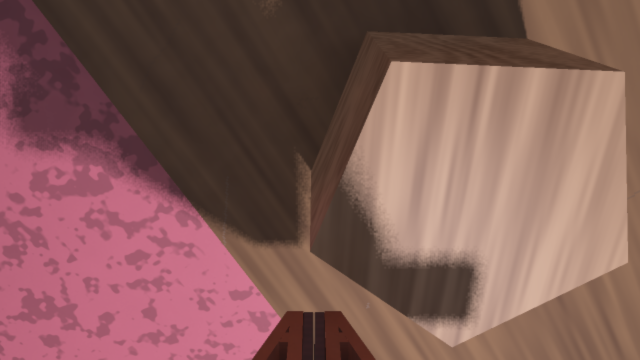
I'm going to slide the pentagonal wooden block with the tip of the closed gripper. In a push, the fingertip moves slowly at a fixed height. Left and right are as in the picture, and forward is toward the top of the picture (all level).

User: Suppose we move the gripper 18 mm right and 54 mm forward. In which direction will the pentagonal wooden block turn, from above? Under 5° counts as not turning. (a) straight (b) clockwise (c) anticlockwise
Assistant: b

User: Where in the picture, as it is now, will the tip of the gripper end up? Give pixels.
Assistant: [402, 122]

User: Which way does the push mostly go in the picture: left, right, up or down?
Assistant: up

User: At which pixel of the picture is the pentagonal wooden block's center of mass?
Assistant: [451, 169]
